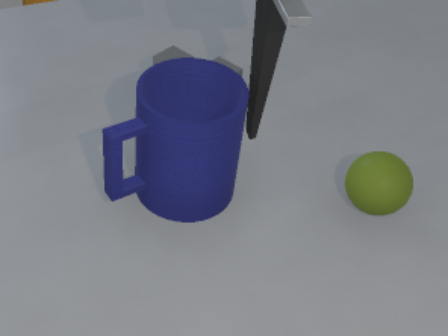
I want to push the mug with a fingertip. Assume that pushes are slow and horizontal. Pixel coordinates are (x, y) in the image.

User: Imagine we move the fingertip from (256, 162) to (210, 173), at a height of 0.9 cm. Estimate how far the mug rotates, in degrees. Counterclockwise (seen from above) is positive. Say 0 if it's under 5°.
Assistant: 0
